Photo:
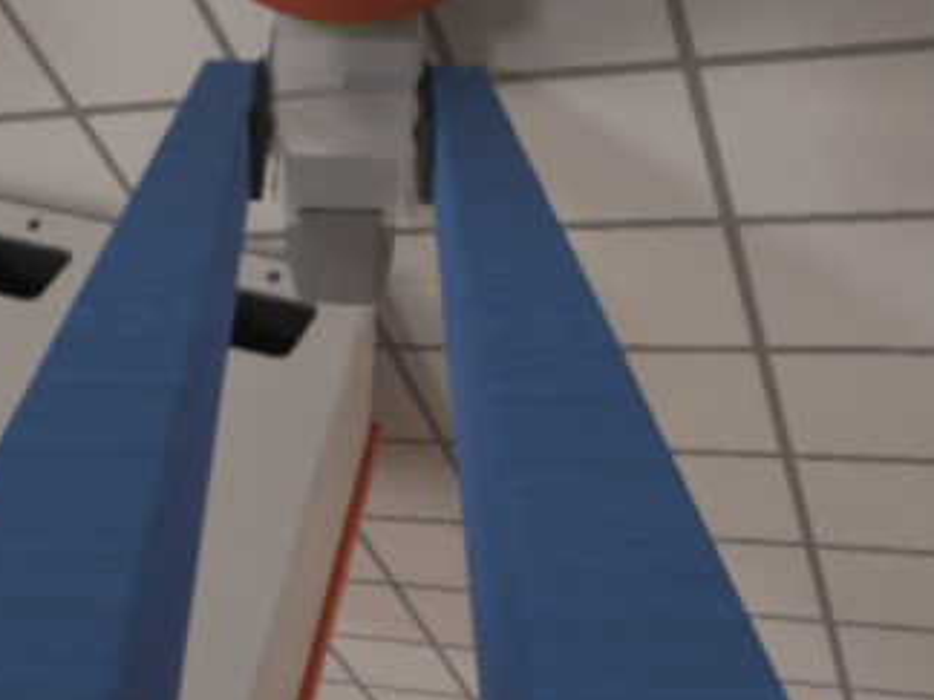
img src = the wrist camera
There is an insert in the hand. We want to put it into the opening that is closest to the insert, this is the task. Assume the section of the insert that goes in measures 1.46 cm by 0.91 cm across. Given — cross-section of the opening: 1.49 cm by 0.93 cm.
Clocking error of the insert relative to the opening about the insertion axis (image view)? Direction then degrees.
CCW 13 deg
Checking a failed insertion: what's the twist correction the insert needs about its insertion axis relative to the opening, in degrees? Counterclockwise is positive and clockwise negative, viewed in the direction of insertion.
-13°
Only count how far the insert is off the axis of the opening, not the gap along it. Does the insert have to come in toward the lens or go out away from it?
out
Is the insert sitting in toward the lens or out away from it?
in
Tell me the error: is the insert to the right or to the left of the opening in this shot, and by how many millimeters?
To the right, 11.3 millimeters
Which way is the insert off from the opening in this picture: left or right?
right
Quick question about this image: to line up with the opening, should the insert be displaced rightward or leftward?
It should be displaced leftward.
